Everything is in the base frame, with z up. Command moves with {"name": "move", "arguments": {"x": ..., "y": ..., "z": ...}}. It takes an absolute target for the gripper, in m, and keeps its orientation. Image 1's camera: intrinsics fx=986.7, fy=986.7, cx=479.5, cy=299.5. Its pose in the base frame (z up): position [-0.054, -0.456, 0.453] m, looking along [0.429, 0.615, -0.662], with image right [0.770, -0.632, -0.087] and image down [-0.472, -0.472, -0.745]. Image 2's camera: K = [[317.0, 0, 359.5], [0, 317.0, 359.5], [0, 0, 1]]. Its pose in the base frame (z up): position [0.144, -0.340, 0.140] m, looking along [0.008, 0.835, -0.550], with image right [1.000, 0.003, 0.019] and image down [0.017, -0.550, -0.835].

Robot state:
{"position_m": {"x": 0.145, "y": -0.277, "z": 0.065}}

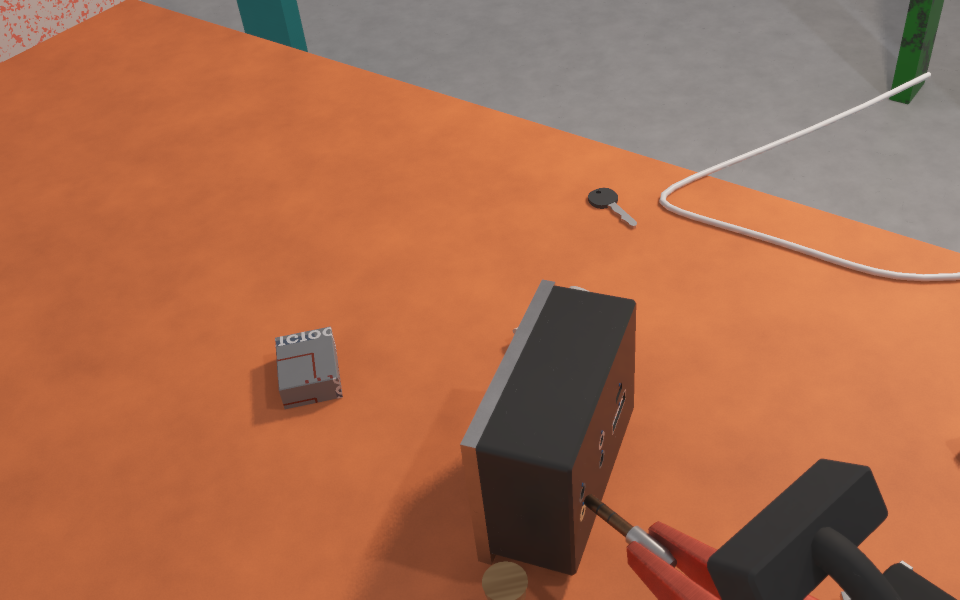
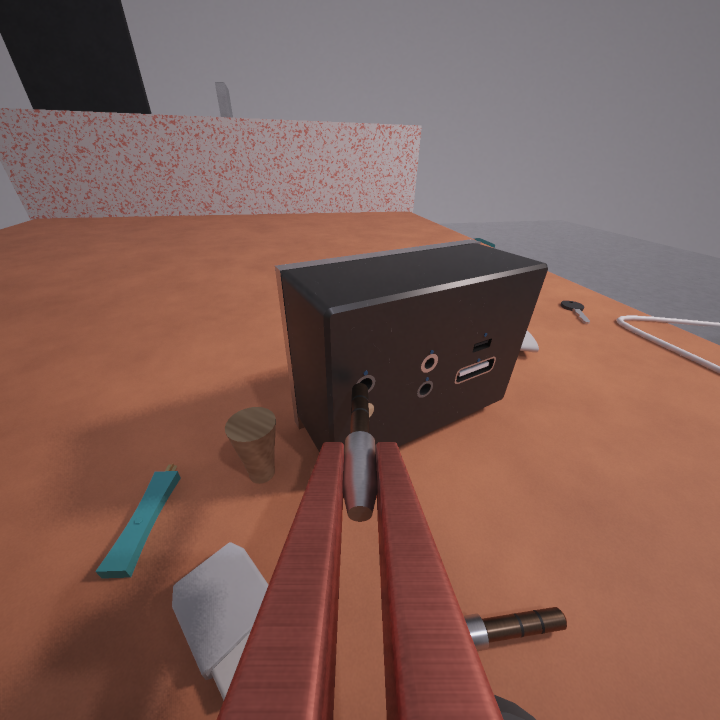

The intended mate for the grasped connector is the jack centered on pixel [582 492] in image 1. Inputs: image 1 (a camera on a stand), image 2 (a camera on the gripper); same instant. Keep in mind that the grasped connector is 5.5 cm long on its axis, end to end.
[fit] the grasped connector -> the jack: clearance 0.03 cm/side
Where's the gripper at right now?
{"x": 0.145, "y": -0.277, "z": 0.065}
